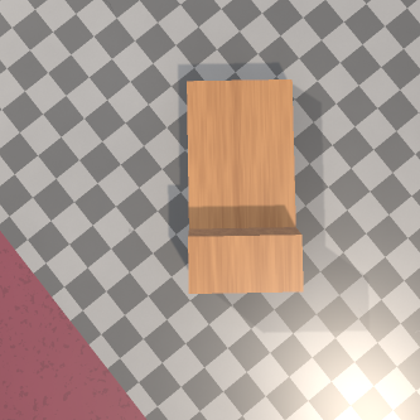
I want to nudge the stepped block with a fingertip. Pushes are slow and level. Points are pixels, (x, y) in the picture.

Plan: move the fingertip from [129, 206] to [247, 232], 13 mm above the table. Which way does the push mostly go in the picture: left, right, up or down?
right

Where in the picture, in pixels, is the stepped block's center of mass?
[241, 196]

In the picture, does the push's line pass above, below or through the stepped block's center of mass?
Below it

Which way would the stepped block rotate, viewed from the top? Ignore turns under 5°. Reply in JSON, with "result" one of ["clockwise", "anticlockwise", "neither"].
{"result": "anticlockwise"}
